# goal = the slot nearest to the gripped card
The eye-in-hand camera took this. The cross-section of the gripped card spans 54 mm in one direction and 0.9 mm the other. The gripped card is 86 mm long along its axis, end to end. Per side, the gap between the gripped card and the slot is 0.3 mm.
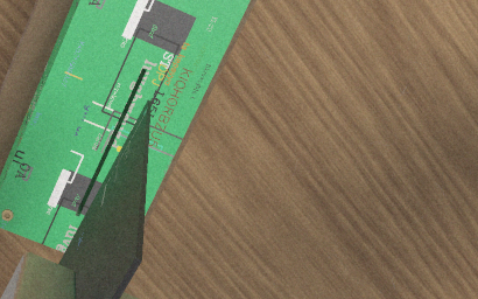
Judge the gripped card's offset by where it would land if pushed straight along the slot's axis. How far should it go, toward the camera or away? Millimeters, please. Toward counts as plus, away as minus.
-8 mm
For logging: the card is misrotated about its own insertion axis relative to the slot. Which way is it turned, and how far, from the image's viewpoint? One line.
clockwise 3 degrees
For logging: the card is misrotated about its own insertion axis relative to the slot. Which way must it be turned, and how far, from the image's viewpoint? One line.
counterclockwise 3 degrees
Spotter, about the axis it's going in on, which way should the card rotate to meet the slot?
Counterclockwise
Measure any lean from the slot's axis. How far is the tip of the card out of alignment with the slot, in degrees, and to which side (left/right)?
7 degrees, right
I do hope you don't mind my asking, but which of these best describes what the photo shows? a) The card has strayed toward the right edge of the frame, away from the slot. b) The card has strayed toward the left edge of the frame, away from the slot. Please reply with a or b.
b
